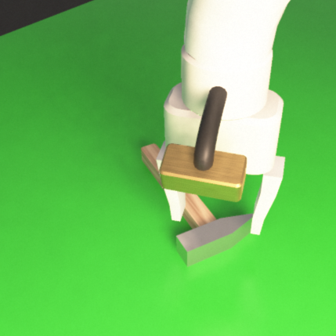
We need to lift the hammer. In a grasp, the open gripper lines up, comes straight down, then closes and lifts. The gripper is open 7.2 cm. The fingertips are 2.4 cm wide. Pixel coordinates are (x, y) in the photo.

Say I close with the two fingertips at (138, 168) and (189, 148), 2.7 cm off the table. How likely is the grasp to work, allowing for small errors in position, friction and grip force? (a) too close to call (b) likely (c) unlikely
c
